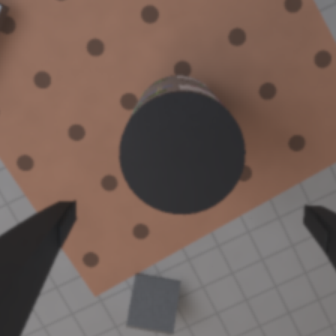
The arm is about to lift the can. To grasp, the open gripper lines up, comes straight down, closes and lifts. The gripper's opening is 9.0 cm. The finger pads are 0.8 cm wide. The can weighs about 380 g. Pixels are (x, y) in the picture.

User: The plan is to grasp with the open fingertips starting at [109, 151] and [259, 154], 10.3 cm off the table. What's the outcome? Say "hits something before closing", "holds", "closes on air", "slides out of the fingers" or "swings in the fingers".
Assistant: holds
